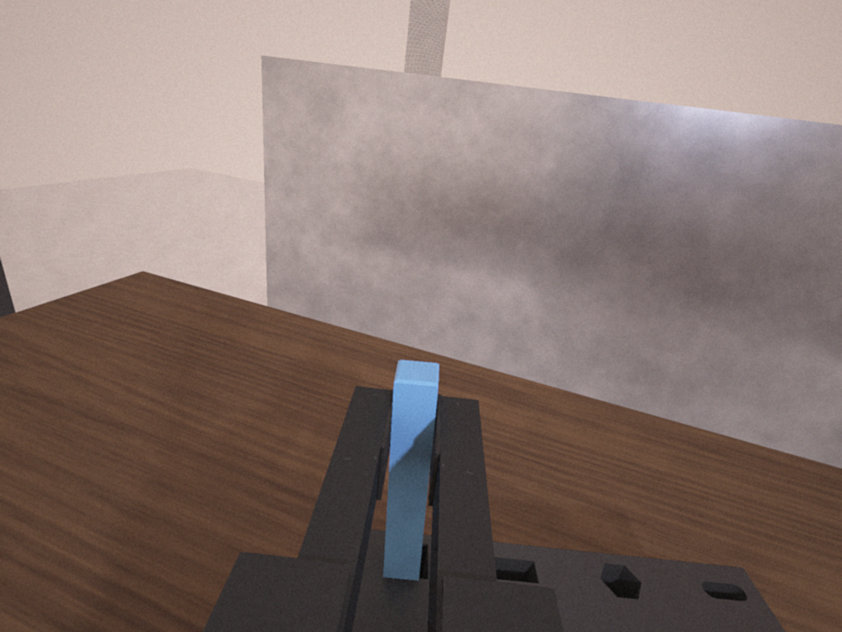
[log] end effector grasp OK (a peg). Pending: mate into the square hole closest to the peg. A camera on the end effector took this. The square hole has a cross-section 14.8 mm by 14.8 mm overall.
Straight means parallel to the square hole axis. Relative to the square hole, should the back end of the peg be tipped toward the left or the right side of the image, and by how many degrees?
Toward the right side, 3 degrees
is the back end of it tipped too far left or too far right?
left
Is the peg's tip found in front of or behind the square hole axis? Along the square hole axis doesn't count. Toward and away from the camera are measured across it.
In front
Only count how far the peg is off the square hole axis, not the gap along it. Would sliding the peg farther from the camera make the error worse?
No
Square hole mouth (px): [409, 559]
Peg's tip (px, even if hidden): [402, 564]
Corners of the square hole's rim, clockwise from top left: [392, 541], [428, 544], [427, 578], [389, 574]
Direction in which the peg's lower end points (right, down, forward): [-0.07, 0.91, 0.41]
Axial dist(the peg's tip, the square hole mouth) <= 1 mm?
Yes
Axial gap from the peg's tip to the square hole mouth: 1 mm
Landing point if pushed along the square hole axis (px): [402, 565]
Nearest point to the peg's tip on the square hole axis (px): [409, 558]
